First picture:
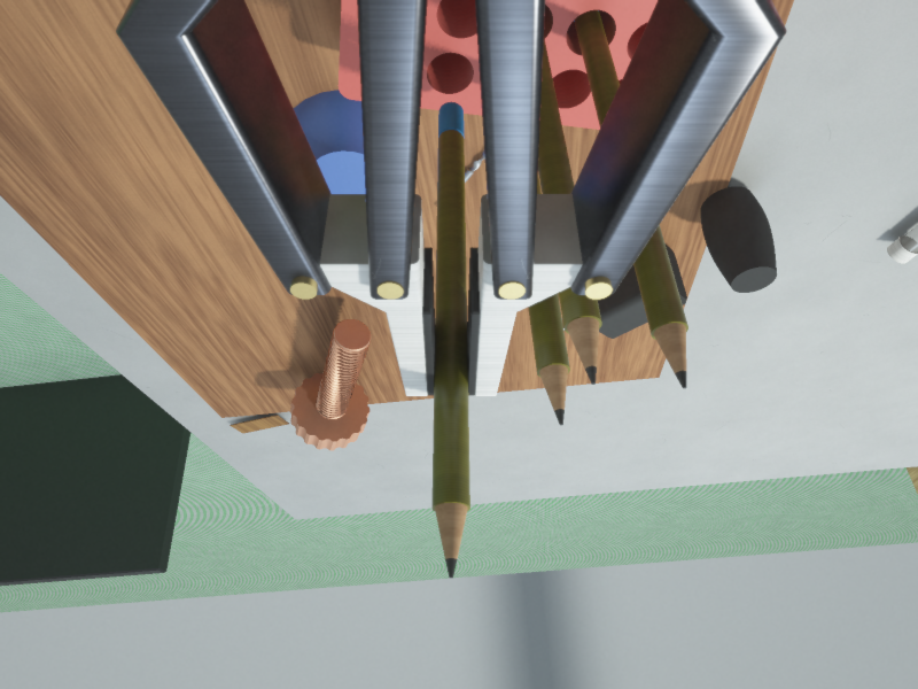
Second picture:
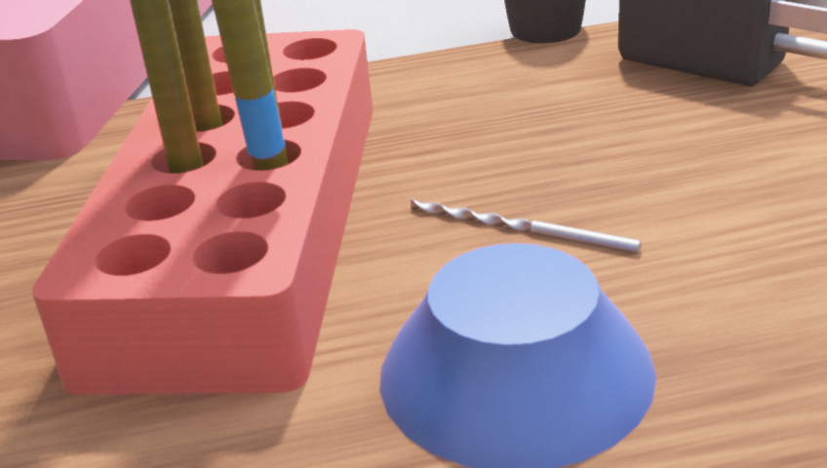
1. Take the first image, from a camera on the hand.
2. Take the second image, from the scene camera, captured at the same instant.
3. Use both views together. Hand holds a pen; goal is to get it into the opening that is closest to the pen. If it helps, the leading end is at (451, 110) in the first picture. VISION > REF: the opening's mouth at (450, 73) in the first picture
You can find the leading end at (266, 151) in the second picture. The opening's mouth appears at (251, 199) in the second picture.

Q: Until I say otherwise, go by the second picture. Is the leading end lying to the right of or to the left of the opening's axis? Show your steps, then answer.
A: Leading end at (266, 151), opening at (251, 199)
Gap along the axis ≈ 11.0 mm
Pushed straight in, it lands at (274, 197)
Its miss has a component of 24.0 px to the right
Scale that way ≈ 4.8 px/mm
Offset = 24.0 / 4.8 = 5.0 mm
=> right

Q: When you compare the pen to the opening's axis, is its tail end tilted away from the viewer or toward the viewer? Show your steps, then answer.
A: If it were straight, the pen would be seen about 63° from end-on
It's seen about 60° from end-on
Its tail end leans 63 - 60 = 3° toward the viewer, so its leading end points away from the viewer
=> toward

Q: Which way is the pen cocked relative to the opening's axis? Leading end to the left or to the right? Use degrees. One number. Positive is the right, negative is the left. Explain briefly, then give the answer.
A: Leading end at (266, 151)
20 mm back along its center line: (247, 63)
If it were straight, that would be at (251, 61)
The difference has a component of 4.5 px to the left
At about 5.18 px/mm, that's 4.5 / 5.18 = 0.9 mm
Its tail end leans asin(0.9 / 20) = 3° that way, so its leading end points to the right
=> 3

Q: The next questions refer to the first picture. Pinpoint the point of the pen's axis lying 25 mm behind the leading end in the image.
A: (451, 165)

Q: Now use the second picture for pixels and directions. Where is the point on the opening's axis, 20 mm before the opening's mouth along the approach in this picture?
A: (234, 114)

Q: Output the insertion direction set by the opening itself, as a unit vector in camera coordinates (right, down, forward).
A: [0.08, 0.84, 0.54]

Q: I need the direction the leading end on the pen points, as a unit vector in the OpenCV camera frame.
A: [0.11, 0.81, 0.58]

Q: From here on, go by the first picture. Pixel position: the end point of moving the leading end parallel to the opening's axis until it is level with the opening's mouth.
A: (449, 87)

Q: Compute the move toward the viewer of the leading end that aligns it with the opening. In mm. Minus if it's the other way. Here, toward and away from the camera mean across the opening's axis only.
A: 5.0

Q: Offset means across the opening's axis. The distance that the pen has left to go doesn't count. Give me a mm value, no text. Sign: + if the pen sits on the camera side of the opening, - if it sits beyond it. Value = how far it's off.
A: -5.0
